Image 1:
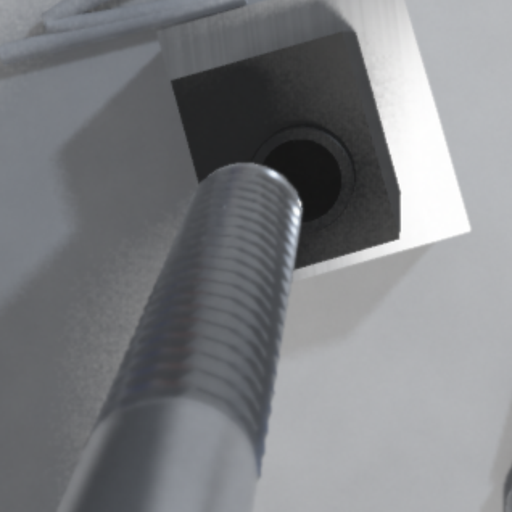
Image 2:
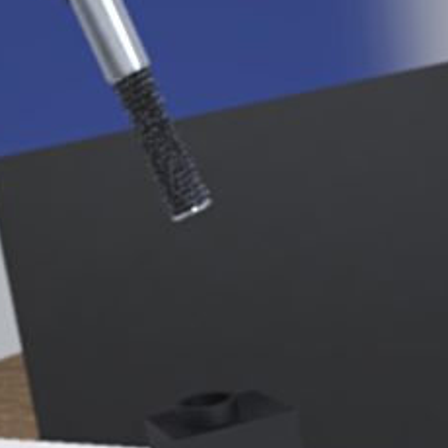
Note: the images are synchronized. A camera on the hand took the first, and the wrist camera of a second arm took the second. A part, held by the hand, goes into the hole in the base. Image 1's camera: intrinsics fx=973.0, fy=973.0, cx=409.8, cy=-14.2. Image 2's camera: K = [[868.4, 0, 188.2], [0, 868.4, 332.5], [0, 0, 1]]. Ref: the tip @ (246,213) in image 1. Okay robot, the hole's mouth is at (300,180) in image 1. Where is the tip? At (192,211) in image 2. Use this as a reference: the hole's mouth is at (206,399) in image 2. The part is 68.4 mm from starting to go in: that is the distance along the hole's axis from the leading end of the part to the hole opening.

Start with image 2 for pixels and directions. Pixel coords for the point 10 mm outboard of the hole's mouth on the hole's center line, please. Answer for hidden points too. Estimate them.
(202,373)
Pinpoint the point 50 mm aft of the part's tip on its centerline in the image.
(131,77)
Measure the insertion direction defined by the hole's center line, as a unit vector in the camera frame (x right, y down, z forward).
[0.16, 0.97, 0.18]
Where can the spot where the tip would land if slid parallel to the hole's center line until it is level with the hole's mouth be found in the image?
(222,396)
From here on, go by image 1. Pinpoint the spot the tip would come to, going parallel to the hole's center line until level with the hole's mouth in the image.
(299,152)
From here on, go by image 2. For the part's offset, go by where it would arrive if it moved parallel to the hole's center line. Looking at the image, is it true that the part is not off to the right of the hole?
No
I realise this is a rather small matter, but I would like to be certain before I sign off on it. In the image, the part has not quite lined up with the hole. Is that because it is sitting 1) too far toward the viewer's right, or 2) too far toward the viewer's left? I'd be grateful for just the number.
1
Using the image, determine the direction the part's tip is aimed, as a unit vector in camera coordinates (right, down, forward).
[0.42, 0.88, 0.20]
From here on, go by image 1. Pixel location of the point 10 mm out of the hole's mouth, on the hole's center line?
(294,188)
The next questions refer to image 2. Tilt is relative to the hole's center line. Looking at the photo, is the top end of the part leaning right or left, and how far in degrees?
Left, 15.5°
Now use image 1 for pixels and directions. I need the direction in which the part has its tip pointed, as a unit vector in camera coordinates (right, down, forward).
[-0.03, -0.22, 0.97]
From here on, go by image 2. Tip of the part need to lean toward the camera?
Yes
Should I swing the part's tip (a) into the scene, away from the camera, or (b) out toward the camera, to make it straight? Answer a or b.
b
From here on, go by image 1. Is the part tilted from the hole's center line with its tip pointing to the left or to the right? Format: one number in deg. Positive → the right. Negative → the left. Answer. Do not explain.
-1.5
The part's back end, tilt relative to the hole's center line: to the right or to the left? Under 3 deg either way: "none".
none
